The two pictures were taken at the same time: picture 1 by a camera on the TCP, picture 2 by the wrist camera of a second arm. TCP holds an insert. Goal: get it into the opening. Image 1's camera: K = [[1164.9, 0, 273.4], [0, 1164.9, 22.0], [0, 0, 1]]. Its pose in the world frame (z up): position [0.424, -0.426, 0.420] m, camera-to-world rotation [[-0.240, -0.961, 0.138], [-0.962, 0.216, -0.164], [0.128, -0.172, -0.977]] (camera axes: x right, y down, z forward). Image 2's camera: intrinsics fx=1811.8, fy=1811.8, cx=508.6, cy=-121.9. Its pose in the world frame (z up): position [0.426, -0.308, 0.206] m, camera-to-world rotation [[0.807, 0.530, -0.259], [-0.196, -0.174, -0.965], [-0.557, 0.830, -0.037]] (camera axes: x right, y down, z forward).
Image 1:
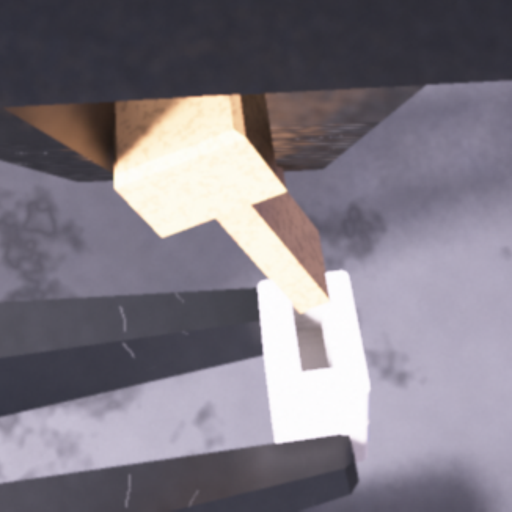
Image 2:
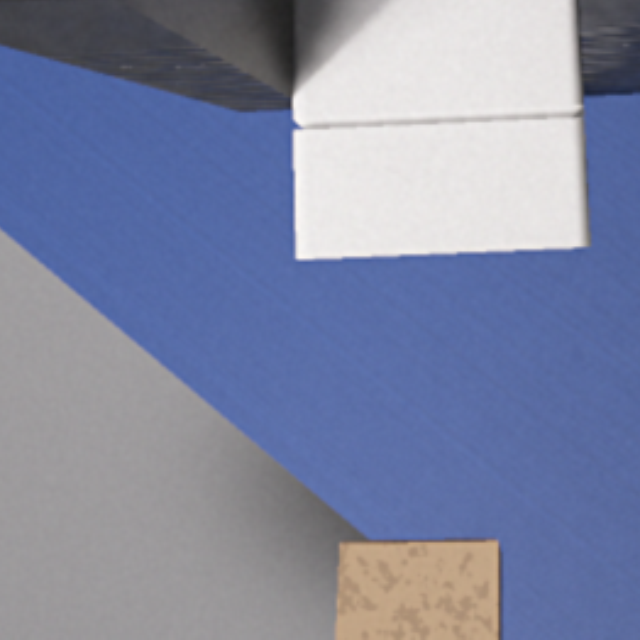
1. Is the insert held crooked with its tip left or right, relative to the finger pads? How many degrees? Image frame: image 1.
right, 22°
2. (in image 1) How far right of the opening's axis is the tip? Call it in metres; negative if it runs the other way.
0.0001
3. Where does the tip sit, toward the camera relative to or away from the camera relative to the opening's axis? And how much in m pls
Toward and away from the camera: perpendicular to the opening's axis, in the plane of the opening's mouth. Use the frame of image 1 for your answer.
toward, 0.0030 m
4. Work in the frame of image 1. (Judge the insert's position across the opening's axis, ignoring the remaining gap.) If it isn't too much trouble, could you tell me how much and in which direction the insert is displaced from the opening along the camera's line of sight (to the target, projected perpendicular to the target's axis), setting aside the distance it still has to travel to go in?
3.0 mm toward the camera
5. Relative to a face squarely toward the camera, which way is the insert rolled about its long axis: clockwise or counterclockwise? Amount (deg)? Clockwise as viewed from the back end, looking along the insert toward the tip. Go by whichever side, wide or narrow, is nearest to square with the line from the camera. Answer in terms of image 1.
clockwise, 25°
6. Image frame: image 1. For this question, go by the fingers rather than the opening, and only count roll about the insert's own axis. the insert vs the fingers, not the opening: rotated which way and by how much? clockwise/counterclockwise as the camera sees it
counterclockwise, 5°
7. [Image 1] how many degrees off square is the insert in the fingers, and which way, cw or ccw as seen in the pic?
5° ccw
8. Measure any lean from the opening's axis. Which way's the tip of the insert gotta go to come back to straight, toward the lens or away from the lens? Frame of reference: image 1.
Toward
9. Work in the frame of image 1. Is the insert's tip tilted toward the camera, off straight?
No.
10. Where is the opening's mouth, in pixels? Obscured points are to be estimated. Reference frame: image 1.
[311, 335]
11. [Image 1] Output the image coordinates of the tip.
[310, 272]
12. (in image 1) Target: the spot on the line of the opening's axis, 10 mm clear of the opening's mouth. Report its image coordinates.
[310, 301]
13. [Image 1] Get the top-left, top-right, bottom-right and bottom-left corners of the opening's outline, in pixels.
[290, 303], [322, 299], [334, 368], [301, 372]
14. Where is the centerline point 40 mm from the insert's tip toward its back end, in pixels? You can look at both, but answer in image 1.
[185, 121]
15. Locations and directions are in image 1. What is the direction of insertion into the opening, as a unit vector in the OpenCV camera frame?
[0.04, 0.72, 0.70]
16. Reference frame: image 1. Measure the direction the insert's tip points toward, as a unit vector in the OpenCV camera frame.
[0.40, 0.61, 0.68]
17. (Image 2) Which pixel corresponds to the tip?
[422, 545]
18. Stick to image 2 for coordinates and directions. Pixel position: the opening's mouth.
[449, 251]
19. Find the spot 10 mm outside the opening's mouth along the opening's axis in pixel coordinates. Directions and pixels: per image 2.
[454, 380]
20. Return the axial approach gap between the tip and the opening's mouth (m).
0.0223 m
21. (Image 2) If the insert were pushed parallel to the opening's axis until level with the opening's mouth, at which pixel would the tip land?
[412, 252]
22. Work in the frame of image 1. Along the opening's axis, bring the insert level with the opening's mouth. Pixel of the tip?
[313, 351]
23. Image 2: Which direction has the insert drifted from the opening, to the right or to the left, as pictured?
It has drifted to the left.
